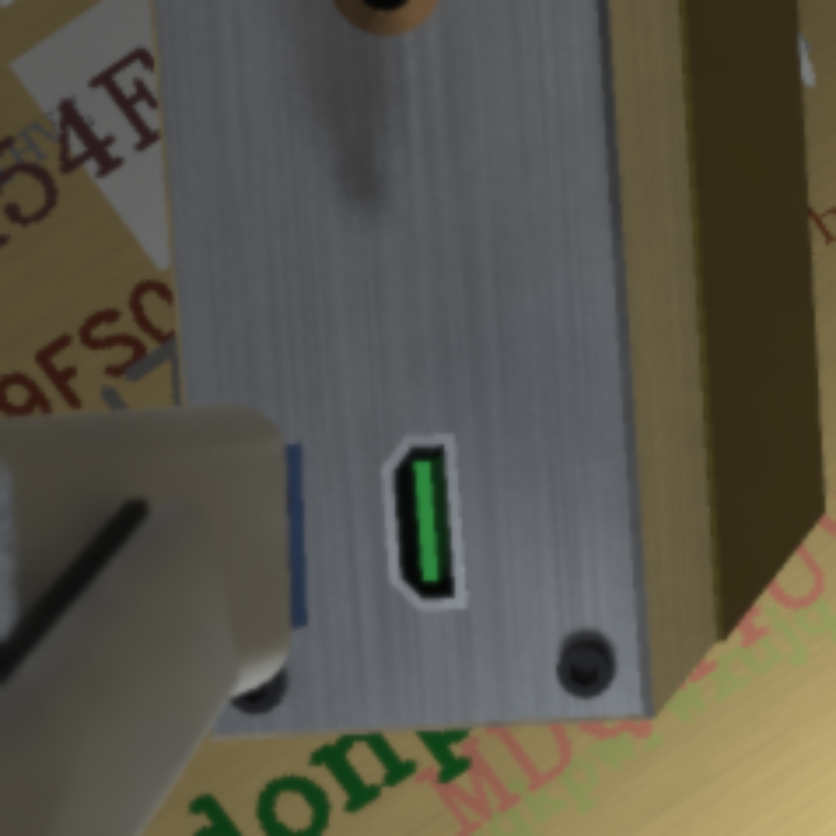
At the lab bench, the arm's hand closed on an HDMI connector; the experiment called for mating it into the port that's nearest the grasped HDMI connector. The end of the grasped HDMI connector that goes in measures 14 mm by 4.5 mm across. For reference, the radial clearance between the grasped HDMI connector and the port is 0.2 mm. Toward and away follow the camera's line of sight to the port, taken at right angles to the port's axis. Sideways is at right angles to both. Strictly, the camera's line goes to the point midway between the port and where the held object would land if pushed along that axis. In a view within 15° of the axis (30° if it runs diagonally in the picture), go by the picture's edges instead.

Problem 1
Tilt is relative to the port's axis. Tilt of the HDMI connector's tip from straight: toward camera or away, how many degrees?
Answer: Away, 6°
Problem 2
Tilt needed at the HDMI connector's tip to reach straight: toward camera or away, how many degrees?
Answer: Toward, 6°
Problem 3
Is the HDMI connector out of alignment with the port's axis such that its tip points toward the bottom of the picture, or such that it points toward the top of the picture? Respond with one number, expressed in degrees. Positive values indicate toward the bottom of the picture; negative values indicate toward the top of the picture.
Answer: 5
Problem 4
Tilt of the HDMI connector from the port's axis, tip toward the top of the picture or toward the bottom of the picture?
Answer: down
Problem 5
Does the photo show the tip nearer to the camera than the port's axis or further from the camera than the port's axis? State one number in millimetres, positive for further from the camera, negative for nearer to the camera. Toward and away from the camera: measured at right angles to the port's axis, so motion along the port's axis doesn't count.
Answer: -3
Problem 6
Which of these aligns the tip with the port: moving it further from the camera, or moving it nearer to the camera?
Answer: further
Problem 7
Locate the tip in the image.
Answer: [275, 535]
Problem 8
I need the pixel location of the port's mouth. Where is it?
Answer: [423, 522]
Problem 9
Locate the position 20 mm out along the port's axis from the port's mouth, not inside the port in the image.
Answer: [339, 573]
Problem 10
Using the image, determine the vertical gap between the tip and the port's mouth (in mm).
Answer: 32
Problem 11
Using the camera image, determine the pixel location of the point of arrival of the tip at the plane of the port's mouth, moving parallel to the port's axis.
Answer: [422, 458]
